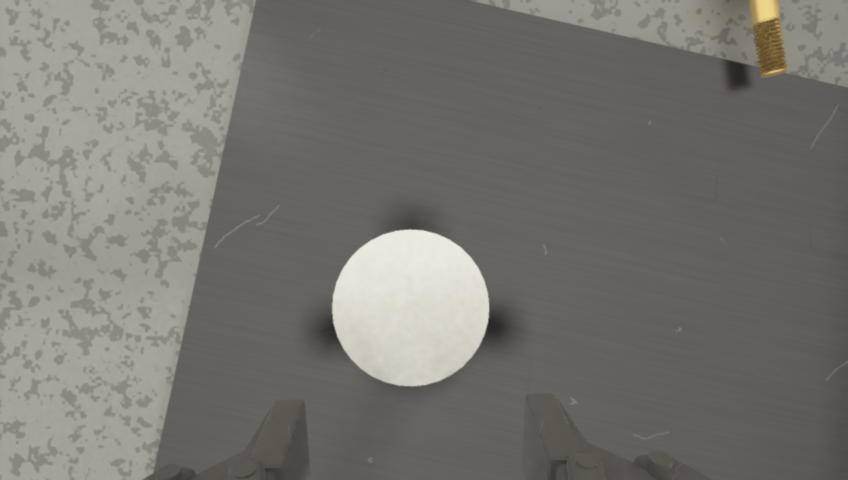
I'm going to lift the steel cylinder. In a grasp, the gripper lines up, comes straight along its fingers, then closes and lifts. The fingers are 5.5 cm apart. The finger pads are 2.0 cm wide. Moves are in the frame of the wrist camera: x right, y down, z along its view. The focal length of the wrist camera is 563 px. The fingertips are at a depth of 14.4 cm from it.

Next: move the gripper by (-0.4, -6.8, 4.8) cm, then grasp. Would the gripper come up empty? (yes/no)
yes

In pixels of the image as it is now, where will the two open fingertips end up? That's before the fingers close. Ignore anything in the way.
(326, 188) and (487, 185)

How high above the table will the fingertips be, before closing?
4.3 cm
